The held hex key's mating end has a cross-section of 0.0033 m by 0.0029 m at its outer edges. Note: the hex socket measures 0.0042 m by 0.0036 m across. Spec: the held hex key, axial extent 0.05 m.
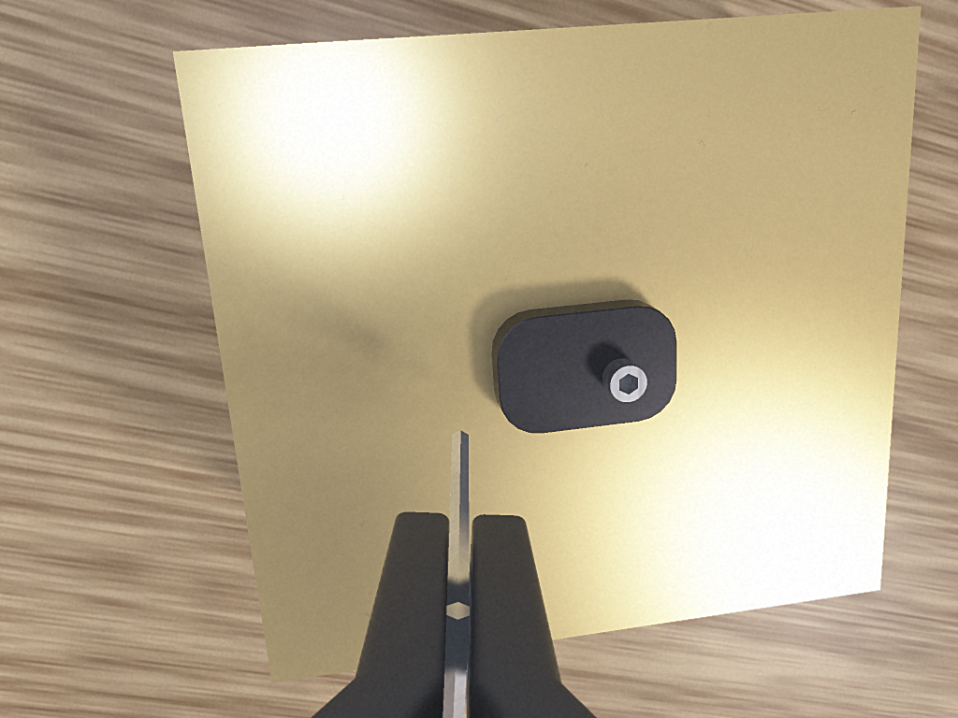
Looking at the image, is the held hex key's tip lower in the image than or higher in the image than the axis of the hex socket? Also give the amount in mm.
6.2 mm lower

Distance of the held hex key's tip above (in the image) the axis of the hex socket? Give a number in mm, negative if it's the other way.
-6.2

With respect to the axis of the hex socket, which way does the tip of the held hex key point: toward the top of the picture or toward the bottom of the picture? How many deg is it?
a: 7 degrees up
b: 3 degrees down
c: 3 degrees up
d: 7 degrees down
a

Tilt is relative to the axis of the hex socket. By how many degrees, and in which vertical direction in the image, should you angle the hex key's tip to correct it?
7° down

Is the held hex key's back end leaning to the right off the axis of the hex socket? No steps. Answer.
no

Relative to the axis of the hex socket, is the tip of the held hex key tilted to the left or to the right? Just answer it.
right

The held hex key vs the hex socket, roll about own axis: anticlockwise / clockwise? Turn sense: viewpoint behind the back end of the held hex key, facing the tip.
clockwise

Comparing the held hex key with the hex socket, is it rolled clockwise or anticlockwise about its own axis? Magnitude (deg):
6 degrees clockwise
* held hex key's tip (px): (460, 438)
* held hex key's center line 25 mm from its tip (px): (459, 517)
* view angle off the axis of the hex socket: 26 degrees
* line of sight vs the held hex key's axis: 28 degrees
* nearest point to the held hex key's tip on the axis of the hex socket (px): (640, 395)
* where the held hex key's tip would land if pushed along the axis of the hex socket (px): (455, 425)
